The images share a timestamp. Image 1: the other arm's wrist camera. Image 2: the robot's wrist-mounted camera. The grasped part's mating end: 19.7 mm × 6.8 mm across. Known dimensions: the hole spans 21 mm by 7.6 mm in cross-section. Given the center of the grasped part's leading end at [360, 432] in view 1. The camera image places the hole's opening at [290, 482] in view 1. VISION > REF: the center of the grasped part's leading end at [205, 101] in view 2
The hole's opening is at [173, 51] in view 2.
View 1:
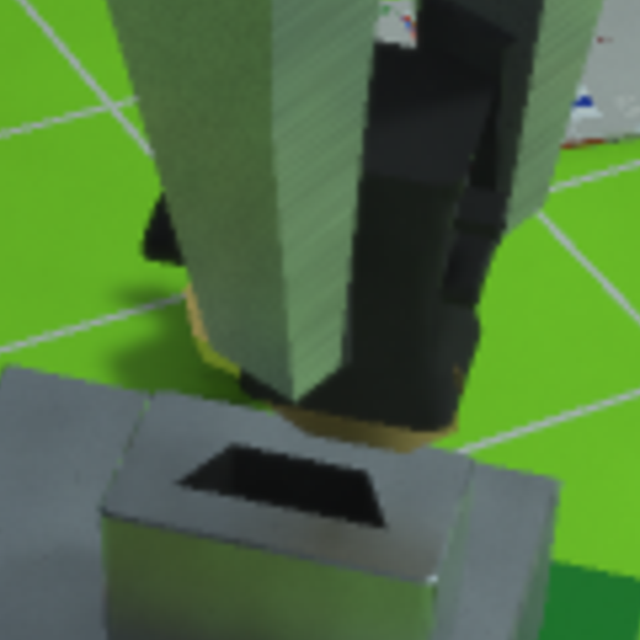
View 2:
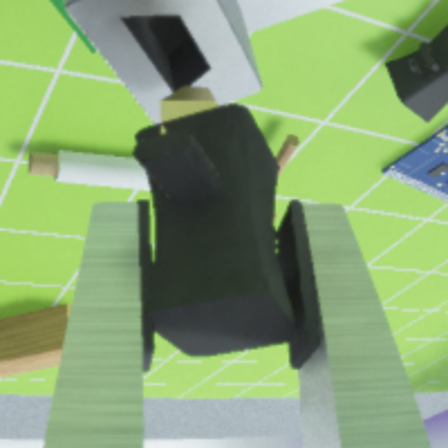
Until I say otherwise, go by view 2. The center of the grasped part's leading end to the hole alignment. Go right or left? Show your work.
Tip at [205, 101], hole at [173, 51]
Gap along the axis ≈ 6.0 mm
Pushed straight in, it lands at [198, 71]
Its miss has a component of 21.2 px right
Scale that way ≈ 6.66 px/mm
Offset = 21.2 / 6.66 = 3.2 mm
Answer: Left
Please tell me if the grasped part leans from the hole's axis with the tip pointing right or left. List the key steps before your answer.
Tip at [205, 101]
30 mm back along its center line: [222, 289]
If it were straight, that would be at [241, 286]
The difference has a component of 19.3 px left
At about 7.83 px/mm, that's 19.3 / 7.83 = 2.5 mm
Its back end leans asin(2.5 / 30) = 5° that way, so its tip points right
Answer: Right
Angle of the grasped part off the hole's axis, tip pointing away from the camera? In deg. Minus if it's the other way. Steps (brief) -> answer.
If it were straight, the grasped part would be seen about 52° from end-on
It's seen about 53° from end-on
Its back end leans 53 - 52 = 1° away from the camera, so its tip points toward the camera
Answer: -1
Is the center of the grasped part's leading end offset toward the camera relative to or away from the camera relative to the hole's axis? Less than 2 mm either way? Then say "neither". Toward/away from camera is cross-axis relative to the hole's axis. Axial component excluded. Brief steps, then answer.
View 2: tip at [205, 101], hole at [173, 51]
View 1: tip at [360, 432], hole at [290, 482]
Let g be the gap along the axis, d the offset away from view 2's camera, and s the offset to the right in view 2
s ≈ 3.2 mm
In view 2 it looks 8.1 mm out along the axis: 0.74 g + 0.67 d - 0.01 s = 8.1
In view 1 it looks 4.8 mm out along the axis: 0.77 g - 0.3 d + 0.57 s = 4.8
Solving: g = 6.0 mm, d = 5.5 mm
Answer: Away
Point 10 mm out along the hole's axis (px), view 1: [292, 396]
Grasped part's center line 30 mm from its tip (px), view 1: [364, 159]
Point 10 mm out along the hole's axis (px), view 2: [183, 103]
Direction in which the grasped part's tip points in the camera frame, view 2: [0.00, -0.89, 0.46]
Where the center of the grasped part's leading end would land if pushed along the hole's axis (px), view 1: [357, 483]
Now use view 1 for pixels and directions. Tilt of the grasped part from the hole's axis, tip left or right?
Right
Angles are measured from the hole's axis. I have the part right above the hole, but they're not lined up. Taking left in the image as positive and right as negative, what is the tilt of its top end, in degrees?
2°
